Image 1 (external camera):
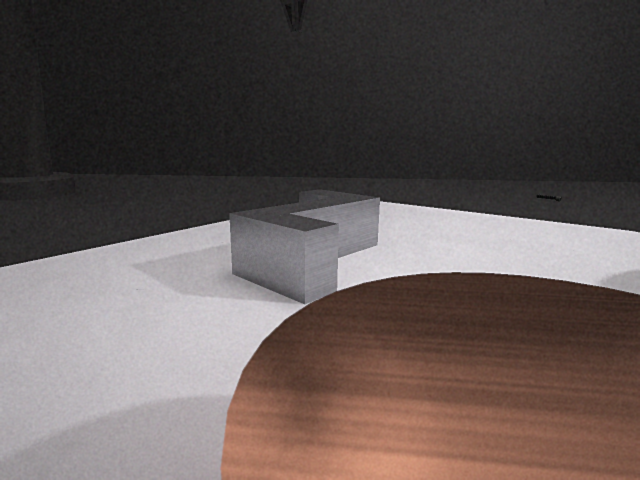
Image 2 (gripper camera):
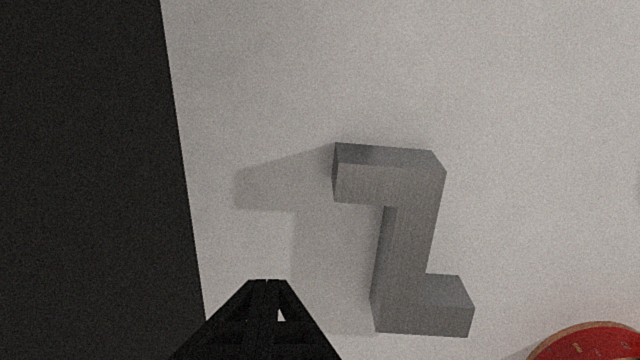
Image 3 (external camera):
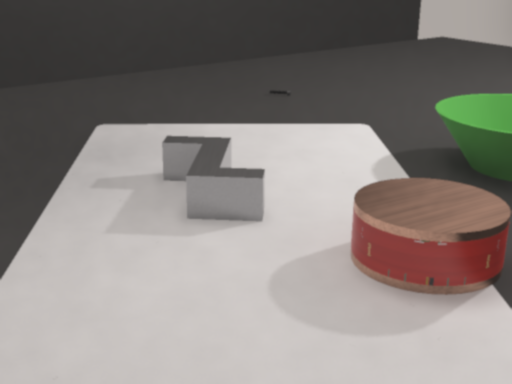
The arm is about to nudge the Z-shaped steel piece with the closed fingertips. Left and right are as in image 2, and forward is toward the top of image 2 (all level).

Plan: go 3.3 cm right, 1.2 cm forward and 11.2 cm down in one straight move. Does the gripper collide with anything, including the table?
No
